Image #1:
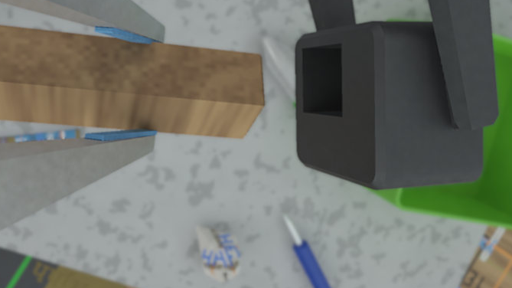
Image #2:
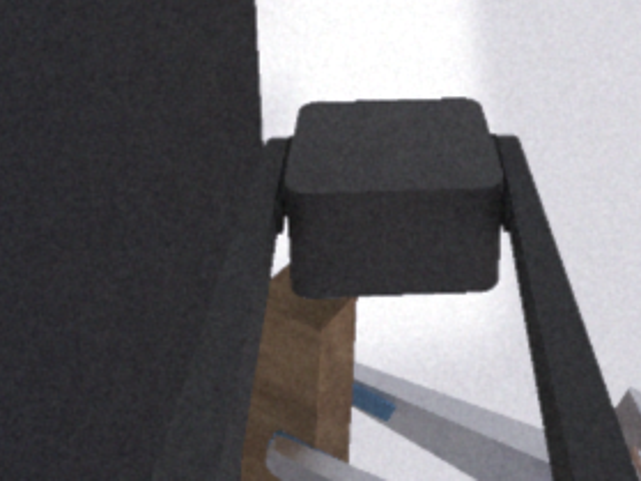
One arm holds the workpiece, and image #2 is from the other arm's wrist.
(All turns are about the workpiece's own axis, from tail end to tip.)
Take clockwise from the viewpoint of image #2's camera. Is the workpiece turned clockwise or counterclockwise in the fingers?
clockwise
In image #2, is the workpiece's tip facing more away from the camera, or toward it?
toward
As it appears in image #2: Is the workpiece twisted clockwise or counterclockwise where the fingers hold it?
clockwise
